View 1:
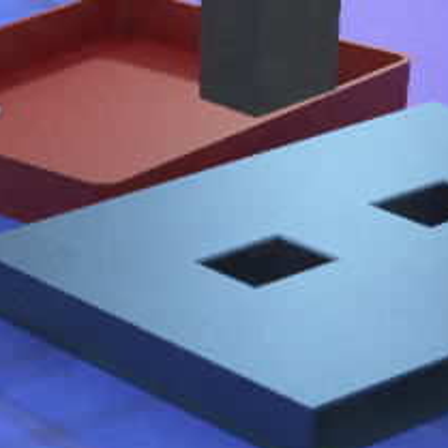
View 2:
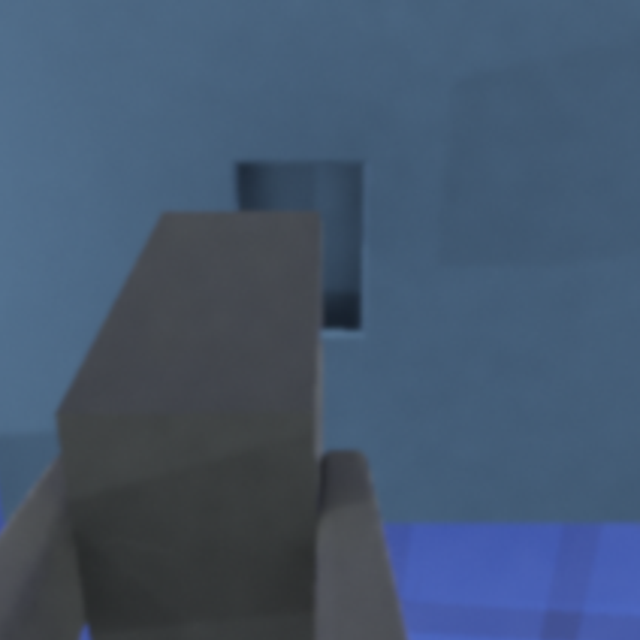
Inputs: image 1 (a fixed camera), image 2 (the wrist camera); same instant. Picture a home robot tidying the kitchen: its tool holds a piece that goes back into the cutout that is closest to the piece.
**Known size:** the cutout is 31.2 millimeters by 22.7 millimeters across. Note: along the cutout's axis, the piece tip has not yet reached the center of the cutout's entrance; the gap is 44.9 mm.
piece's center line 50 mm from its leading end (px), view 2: (211, 494)
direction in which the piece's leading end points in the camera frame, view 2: [-0.02, -0.48, 0.88]

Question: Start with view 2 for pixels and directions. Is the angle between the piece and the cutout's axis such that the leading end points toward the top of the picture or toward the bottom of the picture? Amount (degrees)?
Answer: up, 2°
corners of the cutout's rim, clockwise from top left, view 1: (197, 261), (278, 234), (337, 258), (255, 286)
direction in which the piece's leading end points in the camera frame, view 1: [0.06, 0.84, 0.54]
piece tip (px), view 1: (267, 93)
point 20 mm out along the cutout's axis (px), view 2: (298, 283)

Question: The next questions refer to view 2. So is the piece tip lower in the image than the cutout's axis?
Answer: no

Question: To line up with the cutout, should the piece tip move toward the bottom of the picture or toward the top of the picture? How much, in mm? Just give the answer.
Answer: down, 3 mm
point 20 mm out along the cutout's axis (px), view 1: (272, 191)
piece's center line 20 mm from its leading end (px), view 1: (270, 21)
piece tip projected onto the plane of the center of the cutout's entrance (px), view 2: (264, 237)
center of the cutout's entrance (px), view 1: (267, 260)
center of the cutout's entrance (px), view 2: (301, 251)

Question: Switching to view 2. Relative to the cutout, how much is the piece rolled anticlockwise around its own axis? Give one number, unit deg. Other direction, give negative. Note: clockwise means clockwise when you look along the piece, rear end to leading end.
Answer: 1

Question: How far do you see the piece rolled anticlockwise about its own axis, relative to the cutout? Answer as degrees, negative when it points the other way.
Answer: 1
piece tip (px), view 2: (246, 315)

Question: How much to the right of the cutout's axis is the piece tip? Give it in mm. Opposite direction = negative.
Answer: -7

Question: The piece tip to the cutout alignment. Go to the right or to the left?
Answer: right
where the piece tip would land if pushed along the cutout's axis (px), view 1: (256, 250)
